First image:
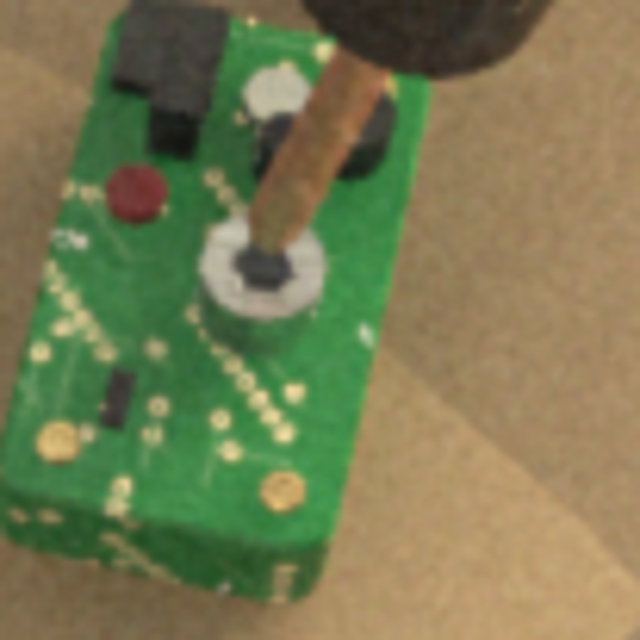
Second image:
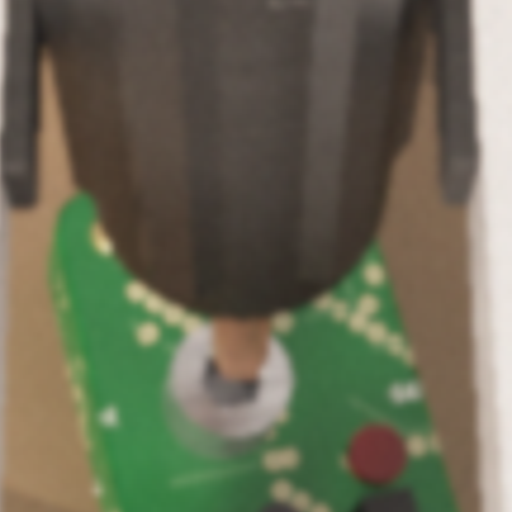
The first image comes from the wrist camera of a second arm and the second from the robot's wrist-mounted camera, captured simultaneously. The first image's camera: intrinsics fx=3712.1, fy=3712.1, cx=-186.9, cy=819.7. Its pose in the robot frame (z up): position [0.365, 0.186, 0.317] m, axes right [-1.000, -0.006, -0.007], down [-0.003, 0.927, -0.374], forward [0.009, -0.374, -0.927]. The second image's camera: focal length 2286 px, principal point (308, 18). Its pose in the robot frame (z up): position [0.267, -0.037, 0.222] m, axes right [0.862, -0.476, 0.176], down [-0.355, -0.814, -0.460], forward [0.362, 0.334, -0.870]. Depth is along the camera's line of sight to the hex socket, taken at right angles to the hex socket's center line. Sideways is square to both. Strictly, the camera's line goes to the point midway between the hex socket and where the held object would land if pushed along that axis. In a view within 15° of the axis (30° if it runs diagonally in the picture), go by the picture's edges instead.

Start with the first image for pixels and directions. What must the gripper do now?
Tilt the held hex driver's tail end 9 degrees left, pivoting on its tip. Roll it 14 degrees counterclockwise, as seen from its tail end. Then slide it straight in.
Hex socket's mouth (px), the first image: (263, 265)
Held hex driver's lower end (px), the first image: (271, 230)
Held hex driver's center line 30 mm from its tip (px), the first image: (365, 55)
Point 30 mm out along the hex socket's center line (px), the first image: (301, 83)
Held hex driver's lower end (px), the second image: (241, 356)
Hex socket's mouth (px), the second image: (231, 377)
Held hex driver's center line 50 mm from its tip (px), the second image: (240, 150)
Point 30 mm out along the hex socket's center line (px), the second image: (285, 259)
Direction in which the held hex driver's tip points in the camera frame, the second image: [-0.02, 0.43, 0.90]
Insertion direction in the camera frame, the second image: [-0.18, 0.46, 0.87]
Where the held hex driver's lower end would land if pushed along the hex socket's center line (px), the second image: (231, 378)
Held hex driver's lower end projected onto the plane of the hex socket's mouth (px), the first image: (264, 264)
